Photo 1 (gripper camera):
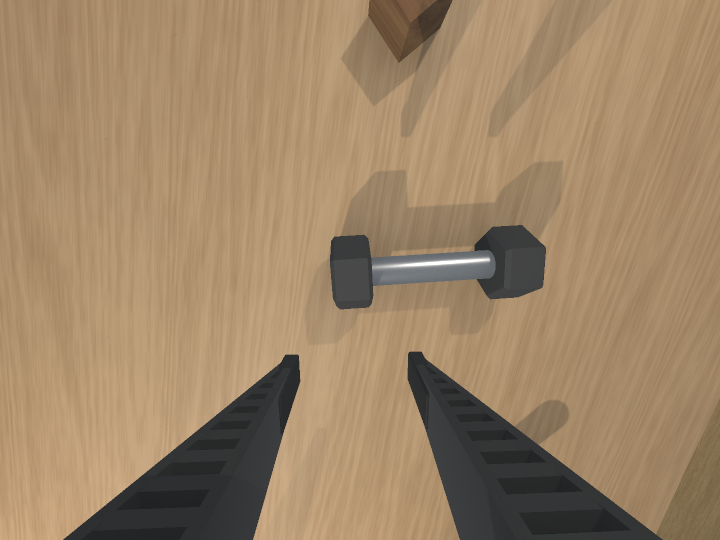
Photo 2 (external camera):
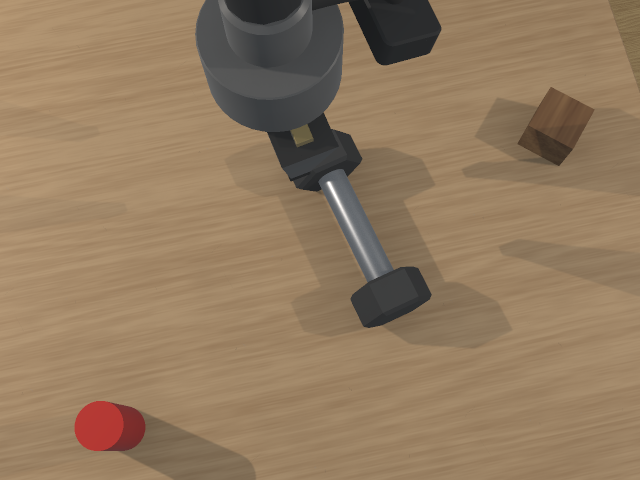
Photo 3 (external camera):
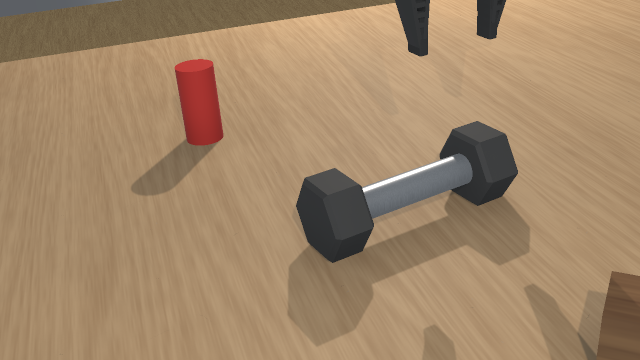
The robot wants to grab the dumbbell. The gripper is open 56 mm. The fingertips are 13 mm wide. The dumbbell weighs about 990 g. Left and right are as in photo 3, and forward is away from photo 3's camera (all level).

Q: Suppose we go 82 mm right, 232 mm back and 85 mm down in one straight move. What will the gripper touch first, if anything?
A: The cube
